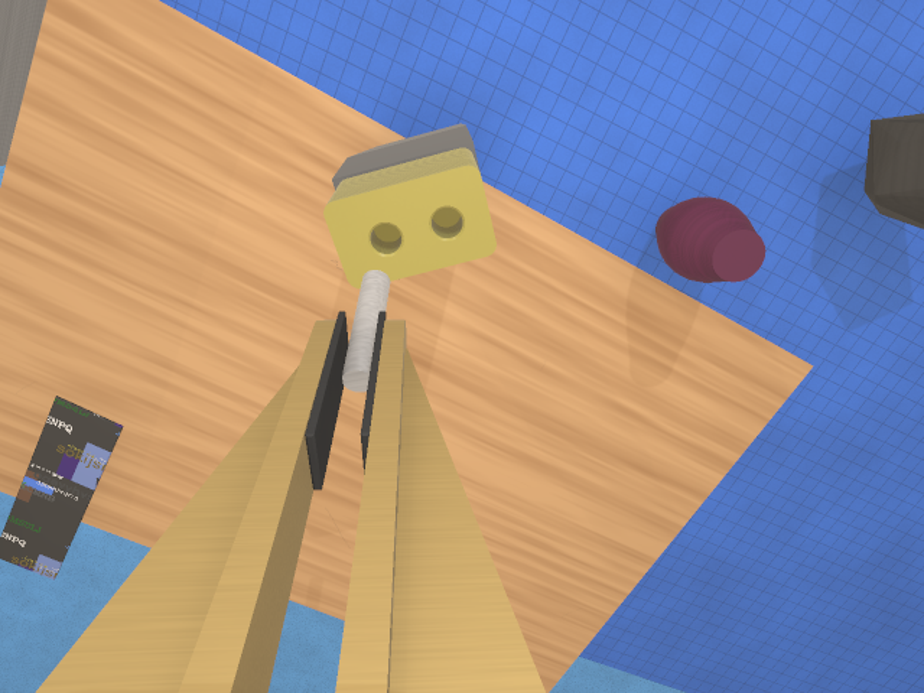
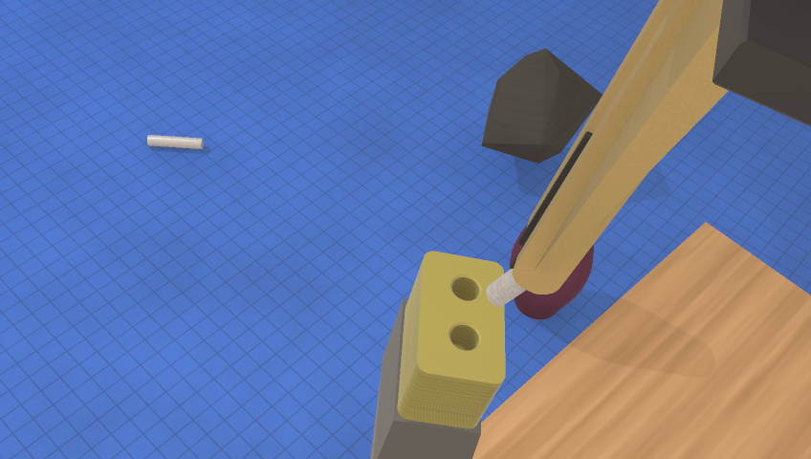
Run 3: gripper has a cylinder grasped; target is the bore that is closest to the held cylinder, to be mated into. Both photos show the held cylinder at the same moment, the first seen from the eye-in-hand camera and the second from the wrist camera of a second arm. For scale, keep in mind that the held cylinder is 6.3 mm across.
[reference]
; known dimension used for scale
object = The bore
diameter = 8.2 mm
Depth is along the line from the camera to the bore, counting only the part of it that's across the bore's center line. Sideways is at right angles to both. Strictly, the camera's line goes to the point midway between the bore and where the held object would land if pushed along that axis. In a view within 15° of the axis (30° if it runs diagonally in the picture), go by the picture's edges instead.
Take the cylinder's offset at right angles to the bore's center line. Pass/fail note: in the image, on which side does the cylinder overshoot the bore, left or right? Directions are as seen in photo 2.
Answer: Right
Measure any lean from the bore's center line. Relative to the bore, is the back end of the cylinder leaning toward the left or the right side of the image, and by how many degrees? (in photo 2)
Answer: Toward the right side, 18 degrees
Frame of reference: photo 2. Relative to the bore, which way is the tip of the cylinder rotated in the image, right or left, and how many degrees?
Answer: Left, 18 degrees
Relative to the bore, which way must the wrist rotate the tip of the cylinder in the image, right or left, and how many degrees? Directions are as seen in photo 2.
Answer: Right, 18 degrees
